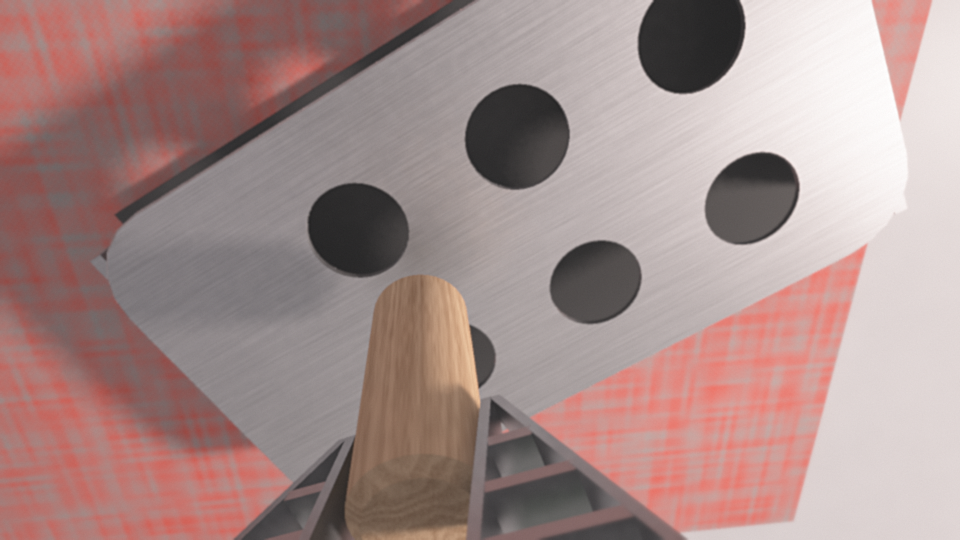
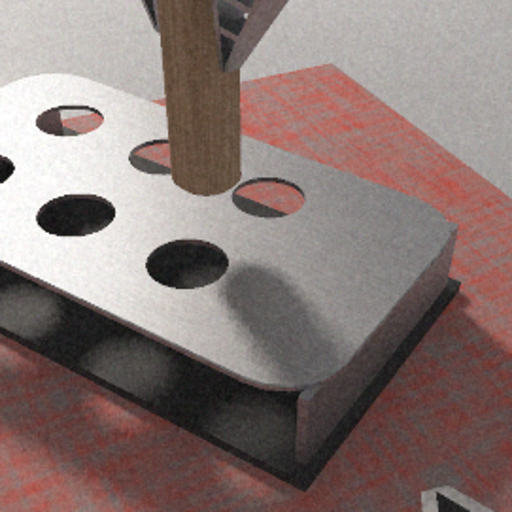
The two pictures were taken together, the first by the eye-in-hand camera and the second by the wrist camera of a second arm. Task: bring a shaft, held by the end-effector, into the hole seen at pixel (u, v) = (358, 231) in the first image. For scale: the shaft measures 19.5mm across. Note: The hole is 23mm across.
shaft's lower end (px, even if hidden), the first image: (420, 312)
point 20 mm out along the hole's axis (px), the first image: (348, 269)
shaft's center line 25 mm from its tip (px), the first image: (420, 381)
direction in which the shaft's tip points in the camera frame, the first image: [-0.09, -0.42, 0.90]
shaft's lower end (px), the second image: (206, 180)
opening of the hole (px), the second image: (187, 263)
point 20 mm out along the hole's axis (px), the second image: (183, 202)
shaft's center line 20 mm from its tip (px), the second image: (203, 116)
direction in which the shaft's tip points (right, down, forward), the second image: [-0.06, 0.73, 0.68]
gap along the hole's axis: 15.7 mm
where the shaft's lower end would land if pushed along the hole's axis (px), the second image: (209, 226)
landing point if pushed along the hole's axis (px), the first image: (420, 279)
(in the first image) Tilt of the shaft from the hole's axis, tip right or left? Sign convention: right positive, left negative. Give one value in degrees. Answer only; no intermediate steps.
0
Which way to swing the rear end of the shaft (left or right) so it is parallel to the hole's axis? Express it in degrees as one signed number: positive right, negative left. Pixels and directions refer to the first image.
0
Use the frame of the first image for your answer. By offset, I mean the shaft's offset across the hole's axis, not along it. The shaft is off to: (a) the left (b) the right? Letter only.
b
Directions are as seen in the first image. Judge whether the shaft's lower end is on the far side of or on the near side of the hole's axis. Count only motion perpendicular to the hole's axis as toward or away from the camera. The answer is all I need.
far side
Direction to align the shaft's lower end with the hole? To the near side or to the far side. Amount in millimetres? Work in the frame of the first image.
10.2 mm to the near side
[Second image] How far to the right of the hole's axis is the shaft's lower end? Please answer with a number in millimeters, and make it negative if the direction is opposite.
6.8
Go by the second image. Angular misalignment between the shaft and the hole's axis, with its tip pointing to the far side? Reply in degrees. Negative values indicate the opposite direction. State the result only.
0
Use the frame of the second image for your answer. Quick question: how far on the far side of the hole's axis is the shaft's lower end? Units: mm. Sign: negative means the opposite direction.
17.2
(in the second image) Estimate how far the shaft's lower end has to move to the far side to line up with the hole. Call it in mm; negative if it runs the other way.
-17.2
